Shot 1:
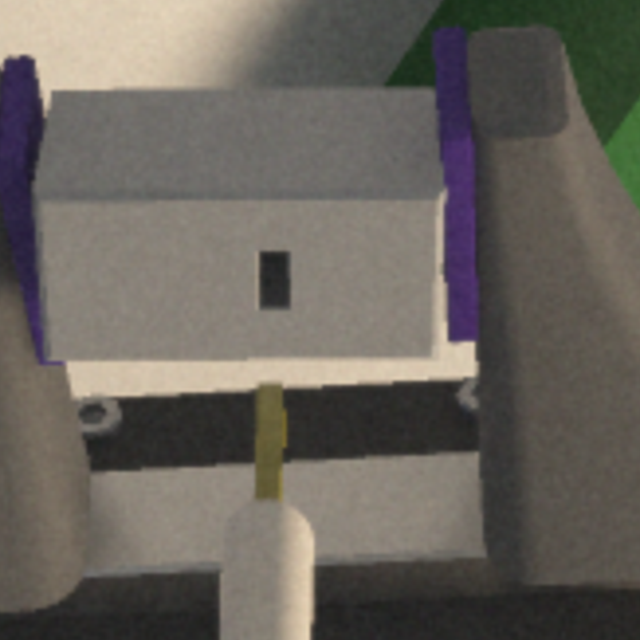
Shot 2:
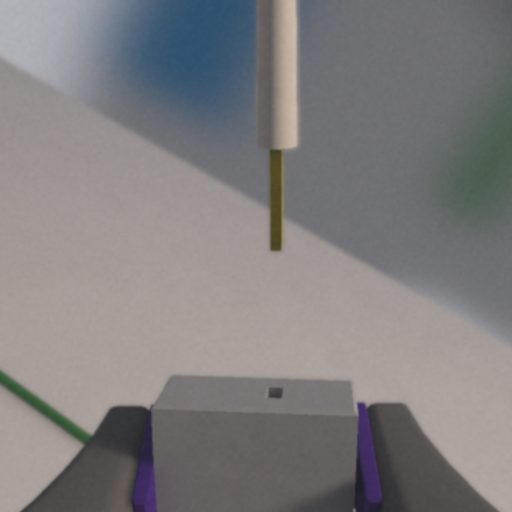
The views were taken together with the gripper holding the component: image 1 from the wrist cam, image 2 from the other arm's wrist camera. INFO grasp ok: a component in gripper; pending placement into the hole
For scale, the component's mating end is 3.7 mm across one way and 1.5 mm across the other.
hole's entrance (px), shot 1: (274, 280)
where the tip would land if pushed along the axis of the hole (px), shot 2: (275, 388)
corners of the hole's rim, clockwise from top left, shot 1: (258, 252), (289, 251), (289, 309), (259, 309)
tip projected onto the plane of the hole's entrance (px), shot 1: (273, 258)
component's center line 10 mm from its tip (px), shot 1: (268, 510)
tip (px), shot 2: (276, 247)
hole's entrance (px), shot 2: (274, 392)
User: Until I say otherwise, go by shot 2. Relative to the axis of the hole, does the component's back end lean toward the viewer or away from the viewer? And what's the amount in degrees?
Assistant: 5° toward
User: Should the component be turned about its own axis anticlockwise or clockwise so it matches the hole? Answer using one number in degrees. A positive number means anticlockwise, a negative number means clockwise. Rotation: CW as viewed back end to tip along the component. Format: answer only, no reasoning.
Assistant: 0
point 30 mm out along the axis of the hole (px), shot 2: (277, 167)
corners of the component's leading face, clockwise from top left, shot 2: (271, 243), (283, 244), (281, 251), (270, 251)
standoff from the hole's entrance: 19.6 mm
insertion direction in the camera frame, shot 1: [0.01, -0.59, 0.80]
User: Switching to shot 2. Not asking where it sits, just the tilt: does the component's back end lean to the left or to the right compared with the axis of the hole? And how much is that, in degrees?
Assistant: 1° left
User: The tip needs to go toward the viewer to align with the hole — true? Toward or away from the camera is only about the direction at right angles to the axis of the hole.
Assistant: yes
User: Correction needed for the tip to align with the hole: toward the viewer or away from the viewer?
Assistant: toward
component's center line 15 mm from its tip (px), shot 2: (276, 129)
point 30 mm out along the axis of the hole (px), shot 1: (270, 524)
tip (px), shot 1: (271, 407)
